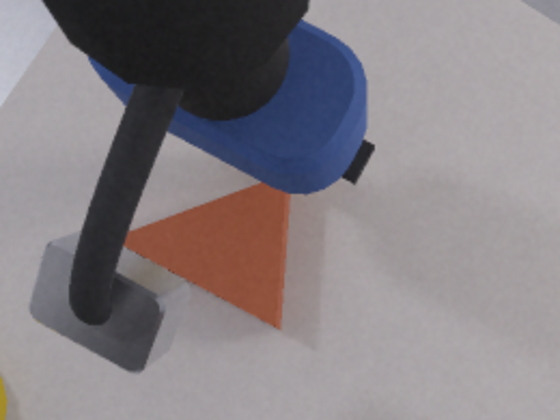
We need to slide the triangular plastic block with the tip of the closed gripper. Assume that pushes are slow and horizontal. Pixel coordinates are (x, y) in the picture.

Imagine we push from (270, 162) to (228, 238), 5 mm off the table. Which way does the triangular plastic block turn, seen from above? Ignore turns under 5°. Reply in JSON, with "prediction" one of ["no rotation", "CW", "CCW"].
{"prediction": "CW"}
